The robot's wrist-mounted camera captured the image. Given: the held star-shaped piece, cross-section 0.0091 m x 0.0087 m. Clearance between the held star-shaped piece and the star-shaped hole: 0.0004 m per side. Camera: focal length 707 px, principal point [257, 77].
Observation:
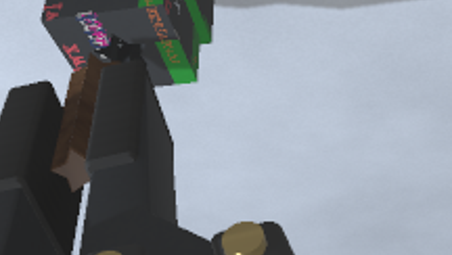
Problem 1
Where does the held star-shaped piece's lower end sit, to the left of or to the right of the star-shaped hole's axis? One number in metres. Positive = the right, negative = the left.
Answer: -0.004
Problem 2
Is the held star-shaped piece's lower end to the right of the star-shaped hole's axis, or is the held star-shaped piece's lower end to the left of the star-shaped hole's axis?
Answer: Left
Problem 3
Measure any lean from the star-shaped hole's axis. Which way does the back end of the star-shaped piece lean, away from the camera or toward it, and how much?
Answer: Toward the camera, 21 degrees.
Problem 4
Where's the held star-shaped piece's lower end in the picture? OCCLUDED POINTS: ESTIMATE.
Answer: [98, 73]
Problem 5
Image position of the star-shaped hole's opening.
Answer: [123, 53]
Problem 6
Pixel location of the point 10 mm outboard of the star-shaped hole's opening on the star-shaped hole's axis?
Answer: [116, 97]
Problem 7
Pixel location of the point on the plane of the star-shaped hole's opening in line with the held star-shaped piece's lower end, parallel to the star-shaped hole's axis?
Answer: [102, 51]
